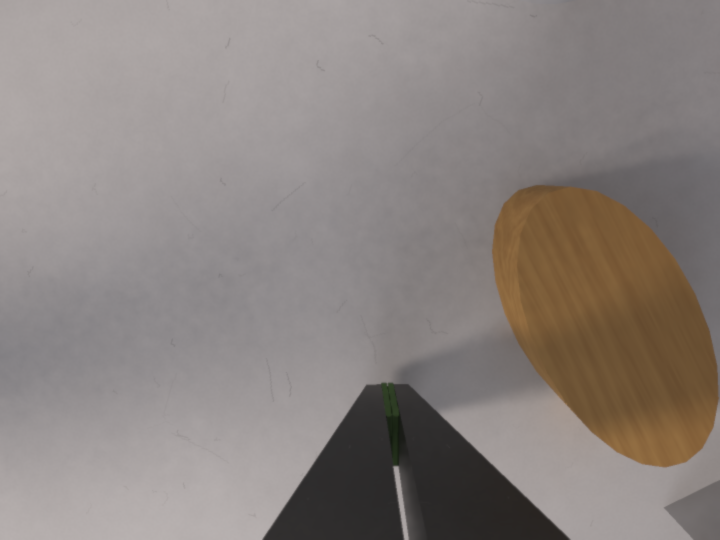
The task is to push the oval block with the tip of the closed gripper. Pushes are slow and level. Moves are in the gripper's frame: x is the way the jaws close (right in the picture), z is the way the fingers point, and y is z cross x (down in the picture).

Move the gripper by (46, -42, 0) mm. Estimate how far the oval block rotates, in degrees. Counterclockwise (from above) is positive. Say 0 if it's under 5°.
-35
